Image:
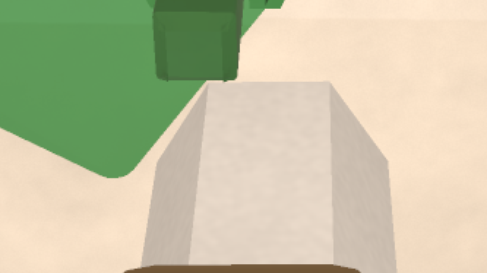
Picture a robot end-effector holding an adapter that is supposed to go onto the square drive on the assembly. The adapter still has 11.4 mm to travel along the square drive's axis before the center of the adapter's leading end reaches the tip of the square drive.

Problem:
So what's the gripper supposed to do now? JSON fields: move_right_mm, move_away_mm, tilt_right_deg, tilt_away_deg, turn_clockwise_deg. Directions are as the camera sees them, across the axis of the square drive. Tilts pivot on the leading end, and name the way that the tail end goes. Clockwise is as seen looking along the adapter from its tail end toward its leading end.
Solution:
{"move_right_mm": -6.3, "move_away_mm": -0.2, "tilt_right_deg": 0, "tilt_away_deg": -1, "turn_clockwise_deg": 1}

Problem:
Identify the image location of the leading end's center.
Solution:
[272, 158]

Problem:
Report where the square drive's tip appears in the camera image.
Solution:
[194, 54]

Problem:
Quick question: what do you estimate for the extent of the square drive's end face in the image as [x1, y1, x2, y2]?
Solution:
[158, 25, 229, 82]

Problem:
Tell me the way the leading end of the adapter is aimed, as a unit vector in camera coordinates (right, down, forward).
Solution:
[0.02, -0.53, 0.85]

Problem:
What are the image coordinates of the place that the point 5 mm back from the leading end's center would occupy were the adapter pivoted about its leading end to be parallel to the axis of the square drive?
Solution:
[270, 207]

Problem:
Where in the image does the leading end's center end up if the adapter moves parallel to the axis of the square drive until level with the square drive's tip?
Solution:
[276, 64]
